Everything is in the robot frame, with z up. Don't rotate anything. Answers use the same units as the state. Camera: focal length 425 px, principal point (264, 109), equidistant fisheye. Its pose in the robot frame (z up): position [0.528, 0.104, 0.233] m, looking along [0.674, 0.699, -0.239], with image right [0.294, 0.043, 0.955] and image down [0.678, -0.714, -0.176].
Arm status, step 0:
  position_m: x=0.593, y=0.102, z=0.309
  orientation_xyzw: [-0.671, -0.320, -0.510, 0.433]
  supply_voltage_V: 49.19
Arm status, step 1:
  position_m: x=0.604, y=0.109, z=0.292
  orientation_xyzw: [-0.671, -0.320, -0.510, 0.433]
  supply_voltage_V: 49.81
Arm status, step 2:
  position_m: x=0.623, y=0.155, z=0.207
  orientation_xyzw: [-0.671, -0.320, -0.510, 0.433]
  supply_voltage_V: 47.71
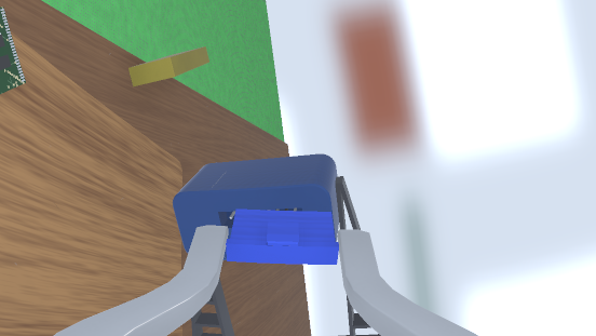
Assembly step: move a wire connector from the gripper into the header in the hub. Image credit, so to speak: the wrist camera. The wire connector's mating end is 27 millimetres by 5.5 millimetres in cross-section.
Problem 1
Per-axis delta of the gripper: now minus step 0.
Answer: x=0.030, y=0.053, z=-0.102

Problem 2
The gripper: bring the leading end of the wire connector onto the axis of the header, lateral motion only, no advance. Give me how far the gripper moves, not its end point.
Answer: x=0.004, y=-0.002, z=-0.010

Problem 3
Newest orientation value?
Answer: [-0.671, -0.320, -0.510, 0.433]
